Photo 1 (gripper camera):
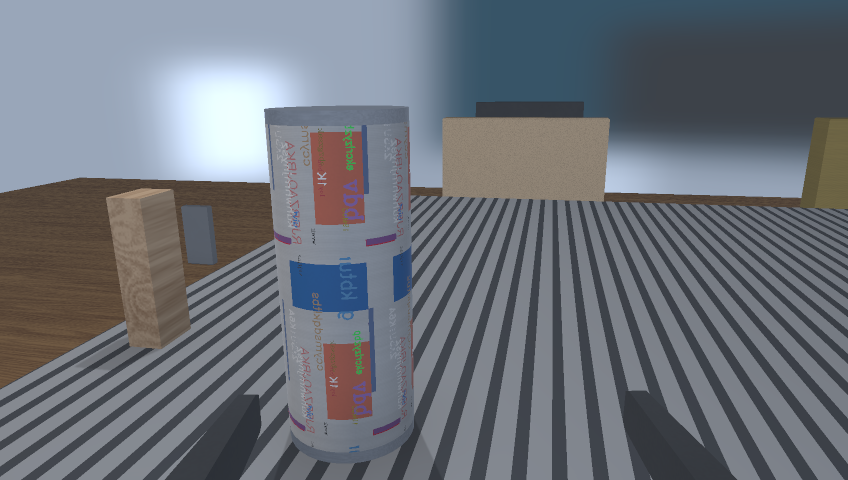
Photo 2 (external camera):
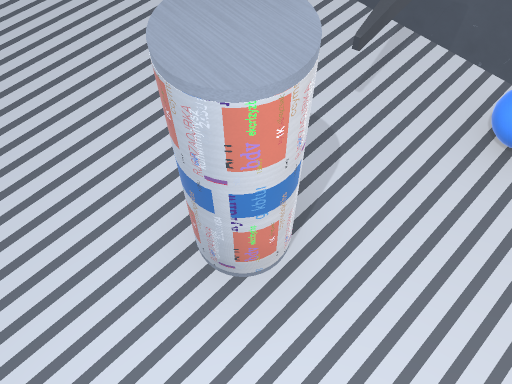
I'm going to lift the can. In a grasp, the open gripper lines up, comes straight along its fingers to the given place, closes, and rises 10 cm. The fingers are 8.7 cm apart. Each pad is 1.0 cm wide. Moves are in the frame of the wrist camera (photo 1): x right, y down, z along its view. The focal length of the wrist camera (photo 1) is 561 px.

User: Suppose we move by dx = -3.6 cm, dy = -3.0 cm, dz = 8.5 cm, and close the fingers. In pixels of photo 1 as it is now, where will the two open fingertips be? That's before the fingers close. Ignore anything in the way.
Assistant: (231, 265) and (453, 263)

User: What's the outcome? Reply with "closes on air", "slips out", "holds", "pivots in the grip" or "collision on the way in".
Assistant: holds
